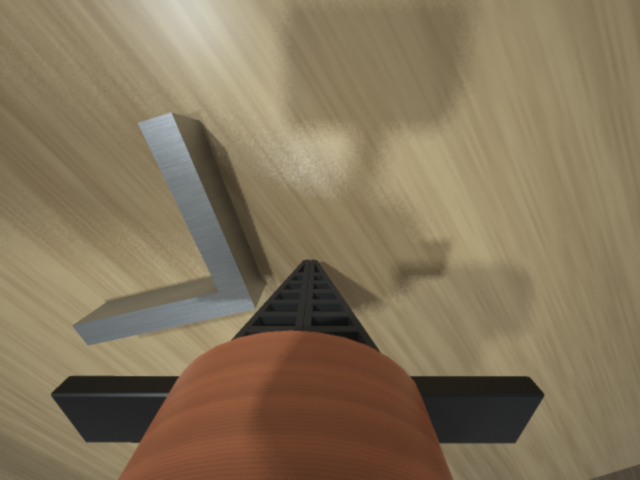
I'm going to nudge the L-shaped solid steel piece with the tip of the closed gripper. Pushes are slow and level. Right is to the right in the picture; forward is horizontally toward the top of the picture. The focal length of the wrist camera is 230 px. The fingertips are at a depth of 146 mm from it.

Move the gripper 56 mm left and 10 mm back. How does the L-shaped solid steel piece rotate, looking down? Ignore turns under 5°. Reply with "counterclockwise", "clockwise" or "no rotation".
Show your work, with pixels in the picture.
The push goes from (310, 268) to (223, 281).
In the picture, it goes mostly left.
The center of mass is at (188, 266). Projected to the push's height, it's at (191, 263).
The push's line passes below the center of mass.
Pushing left, below the center of mass, turns it clockwise.
Answer: clockwise
